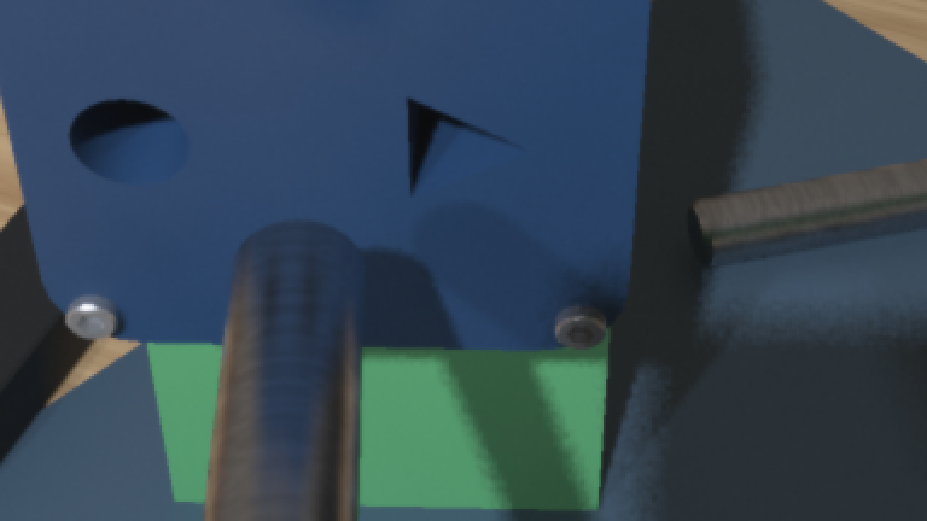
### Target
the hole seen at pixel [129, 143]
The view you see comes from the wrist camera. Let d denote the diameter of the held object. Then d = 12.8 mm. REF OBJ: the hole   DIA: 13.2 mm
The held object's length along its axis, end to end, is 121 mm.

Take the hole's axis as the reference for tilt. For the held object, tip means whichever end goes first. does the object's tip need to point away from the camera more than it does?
no
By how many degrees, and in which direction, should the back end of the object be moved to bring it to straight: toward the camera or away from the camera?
7°, away from the camera
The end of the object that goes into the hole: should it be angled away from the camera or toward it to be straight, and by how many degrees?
Toward the camera, 7°
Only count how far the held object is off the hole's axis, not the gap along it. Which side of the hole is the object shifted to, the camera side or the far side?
The camera side, 9.9 mm.
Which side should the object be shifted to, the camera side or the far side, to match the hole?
The far side, 9.9 mm.
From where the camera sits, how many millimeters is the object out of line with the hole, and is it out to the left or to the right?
19.6 mm, to the right
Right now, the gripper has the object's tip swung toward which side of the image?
Left
